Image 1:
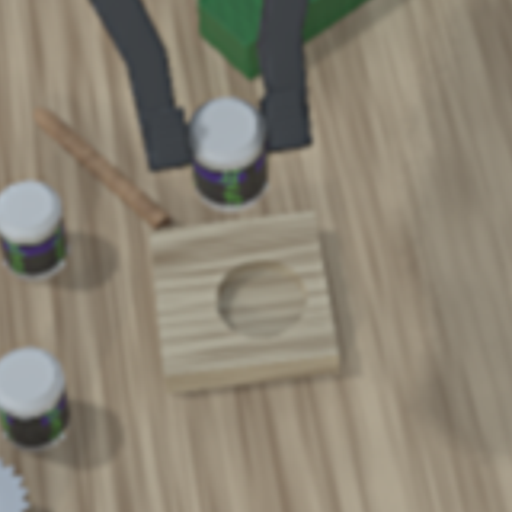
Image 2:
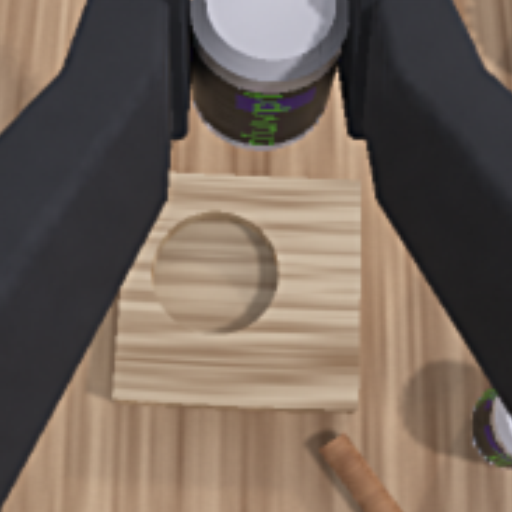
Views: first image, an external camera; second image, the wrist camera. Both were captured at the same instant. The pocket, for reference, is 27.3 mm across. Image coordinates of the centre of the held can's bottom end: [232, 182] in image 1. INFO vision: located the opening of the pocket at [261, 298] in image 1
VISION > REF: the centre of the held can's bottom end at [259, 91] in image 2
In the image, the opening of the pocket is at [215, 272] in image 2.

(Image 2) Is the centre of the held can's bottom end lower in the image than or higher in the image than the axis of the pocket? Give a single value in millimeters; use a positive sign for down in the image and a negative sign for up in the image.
-10.7
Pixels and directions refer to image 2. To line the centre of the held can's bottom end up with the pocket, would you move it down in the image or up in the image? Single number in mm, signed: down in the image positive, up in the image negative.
+10.7
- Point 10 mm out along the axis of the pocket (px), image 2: [214, 262]
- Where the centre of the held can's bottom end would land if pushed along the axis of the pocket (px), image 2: [249, 224]
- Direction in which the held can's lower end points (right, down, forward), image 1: [0.06, 0.63, 0.78]
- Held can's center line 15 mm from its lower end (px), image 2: [265, 45]
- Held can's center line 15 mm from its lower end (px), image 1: [228, 151]
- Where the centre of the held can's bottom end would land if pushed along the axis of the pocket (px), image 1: [242, 333]
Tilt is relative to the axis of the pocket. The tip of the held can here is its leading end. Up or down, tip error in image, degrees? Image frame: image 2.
Down 2°
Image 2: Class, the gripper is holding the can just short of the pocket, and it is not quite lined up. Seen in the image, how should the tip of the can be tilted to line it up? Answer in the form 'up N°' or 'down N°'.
up 2°
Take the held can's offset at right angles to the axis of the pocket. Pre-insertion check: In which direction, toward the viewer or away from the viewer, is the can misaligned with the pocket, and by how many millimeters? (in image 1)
Toward the viewer, 11.5 mm
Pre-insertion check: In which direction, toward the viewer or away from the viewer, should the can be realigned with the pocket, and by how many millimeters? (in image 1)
Away from the viewer, 11.5 mm
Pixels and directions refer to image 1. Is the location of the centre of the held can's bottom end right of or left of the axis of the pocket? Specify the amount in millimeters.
6.1 mm left
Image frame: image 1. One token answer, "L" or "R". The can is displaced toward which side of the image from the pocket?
L
